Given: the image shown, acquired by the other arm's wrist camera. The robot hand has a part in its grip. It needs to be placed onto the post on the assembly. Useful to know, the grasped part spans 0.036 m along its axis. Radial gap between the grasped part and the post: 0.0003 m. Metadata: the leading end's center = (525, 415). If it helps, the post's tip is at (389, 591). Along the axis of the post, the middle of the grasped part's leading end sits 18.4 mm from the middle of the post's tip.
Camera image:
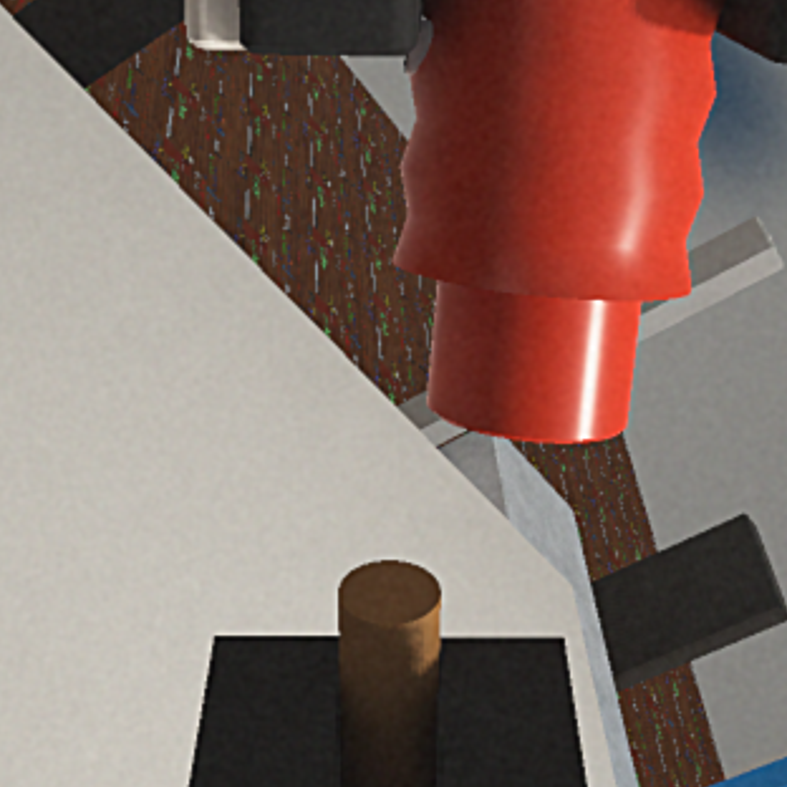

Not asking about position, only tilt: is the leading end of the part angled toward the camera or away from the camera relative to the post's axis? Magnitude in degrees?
Toward, 14.8°
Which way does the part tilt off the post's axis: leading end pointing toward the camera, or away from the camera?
Toward
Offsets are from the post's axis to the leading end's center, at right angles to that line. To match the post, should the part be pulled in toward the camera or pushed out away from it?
Pushed out
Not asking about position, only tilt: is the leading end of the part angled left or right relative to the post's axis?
Left
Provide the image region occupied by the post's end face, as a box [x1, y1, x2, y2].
[338, 560, 440, 624]
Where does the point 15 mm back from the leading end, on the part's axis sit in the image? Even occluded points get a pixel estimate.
(549, 182)
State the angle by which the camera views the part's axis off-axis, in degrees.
75.6°
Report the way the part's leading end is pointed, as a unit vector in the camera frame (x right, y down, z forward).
[-0.08, 0.98, 0.16]
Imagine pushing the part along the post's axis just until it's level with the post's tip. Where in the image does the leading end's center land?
(512, 644)
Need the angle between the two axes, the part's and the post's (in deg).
15.2°
